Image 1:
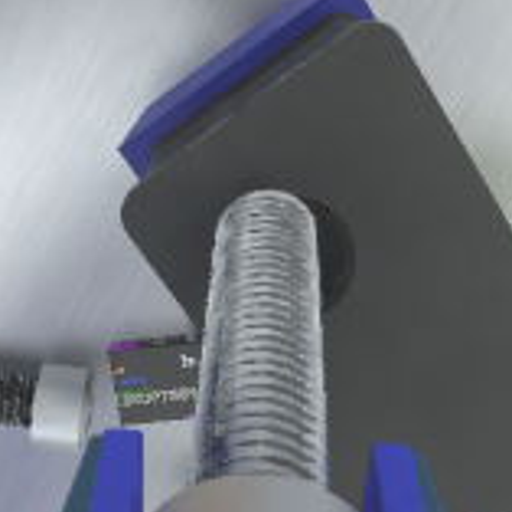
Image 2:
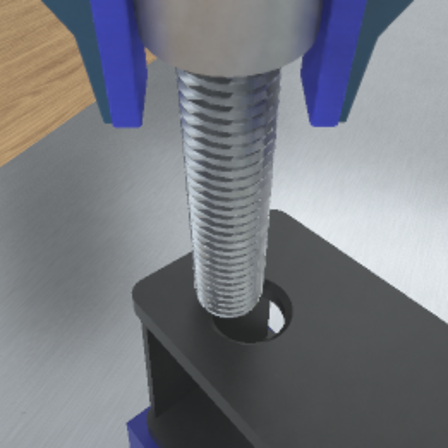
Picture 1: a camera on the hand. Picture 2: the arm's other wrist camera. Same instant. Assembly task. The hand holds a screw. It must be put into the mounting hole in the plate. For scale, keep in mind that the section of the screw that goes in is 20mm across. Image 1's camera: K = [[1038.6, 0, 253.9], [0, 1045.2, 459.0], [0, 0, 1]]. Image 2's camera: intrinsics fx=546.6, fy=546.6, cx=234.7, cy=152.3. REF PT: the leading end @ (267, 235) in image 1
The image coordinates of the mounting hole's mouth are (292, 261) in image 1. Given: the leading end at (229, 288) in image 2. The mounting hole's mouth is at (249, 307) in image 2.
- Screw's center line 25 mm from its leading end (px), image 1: (265, 300)
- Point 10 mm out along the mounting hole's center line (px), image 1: (295, 274)
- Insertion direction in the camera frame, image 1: [-0.02, -0.42, 0.91]
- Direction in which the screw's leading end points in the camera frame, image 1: [0.02, -0.62, 0.78]
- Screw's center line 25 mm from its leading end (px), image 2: (228, 240)
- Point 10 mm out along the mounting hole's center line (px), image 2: (250, 283)
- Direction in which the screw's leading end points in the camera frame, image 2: [-0.01, 0.68, 0.73]
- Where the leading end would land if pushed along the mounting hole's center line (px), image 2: (228, 294)
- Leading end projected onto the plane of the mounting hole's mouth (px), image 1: (266, 232)

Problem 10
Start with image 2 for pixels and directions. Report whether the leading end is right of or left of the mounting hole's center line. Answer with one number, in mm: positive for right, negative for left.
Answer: -6.0

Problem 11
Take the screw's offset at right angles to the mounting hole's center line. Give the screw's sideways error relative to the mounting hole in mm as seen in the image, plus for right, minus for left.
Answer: -6.0 mm

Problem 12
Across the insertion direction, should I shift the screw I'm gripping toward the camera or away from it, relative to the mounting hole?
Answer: I should shift it toward the camera.

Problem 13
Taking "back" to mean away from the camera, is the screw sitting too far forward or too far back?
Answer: too far back

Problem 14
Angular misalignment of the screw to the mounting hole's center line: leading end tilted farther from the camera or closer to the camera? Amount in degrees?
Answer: 14° farther

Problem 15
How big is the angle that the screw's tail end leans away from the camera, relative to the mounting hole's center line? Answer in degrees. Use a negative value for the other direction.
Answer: -14

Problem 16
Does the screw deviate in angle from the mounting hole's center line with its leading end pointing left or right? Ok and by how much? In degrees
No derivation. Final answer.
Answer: 0°

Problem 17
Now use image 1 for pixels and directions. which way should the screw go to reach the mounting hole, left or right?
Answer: right

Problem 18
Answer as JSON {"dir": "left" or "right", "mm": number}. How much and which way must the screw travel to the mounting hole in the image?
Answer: {"dir": "right", "mm": 5.2}
